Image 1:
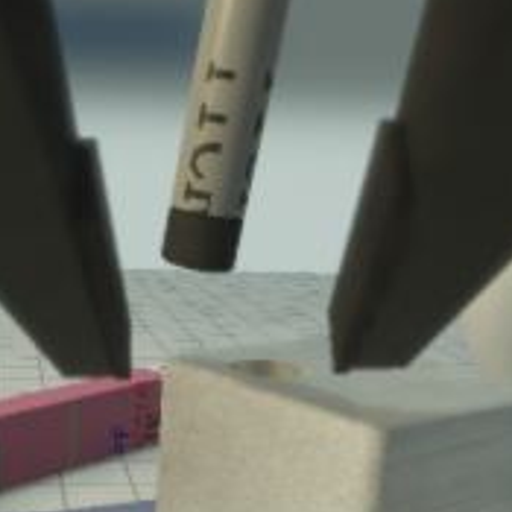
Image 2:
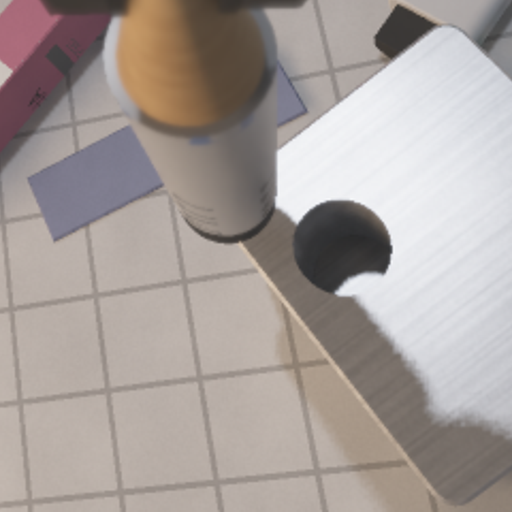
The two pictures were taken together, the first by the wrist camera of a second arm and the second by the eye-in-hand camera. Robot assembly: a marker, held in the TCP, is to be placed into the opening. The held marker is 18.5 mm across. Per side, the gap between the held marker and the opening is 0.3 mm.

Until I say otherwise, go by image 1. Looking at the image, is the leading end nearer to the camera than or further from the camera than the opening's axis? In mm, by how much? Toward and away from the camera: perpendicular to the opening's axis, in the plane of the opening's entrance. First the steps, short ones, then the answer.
Leading end at (196,265), opening at (268,368)
Gap along the axis ≈ 23.8 mm
Pushed straight in, it lands at (190,359)
Its miss has a component of 3.5 px further from the camera
Scale that way ≈ 0.89 px/mm
Offset = 3.5 / 0.89 = 3.9 mm
So: Further, 3.9 mm
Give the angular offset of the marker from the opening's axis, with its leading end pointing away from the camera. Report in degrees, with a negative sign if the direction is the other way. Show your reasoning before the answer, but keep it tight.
If it were straight, the marker would be seen about 83° from end-on
It's seen about 80° from end-on
Its upper end leans 83 - 80 = 3° nearer to the camera, so its leading end points further from the camera
So: +3
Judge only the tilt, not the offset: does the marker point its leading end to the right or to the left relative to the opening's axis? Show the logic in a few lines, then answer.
Leading end at (196,265)
50 mm back along its center line: (238,53)
If it were straight, that would be at (209,51)
The difference has a component of 29.1 px to the right
At about 4.35 px/mm, that's 29.1 / 4.35 = 6.7 mm
Its upper end leans asin(6.7 / 50) = 8° that way, so its leading end points to the left
So: Left
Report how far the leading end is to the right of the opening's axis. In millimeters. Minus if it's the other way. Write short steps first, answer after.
Leading end at (196,265), opening at (268,368)
Gap along the axis ≈ 23.8 mm
Pushed straight in, it lands at (190,359)
Its miss has a component of 78.1 px to the left
Scale that way ≈ 4.08 px/mm
Offset = 78.1 / 4.08 = 19.1 mm
So: -19.1
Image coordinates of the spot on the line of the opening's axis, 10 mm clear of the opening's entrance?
(271,328)
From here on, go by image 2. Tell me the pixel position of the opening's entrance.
(341,246)
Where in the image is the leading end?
(226,194)
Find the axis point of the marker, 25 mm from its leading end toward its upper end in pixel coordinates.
(220,171)
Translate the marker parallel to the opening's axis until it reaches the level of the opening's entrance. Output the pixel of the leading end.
(246,219)
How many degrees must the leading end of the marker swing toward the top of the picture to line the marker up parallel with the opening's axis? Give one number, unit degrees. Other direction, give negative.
-4
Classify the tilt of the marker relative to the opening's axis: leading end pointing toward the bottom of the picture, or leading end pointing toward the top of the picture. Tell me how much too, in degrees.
Up, 4°
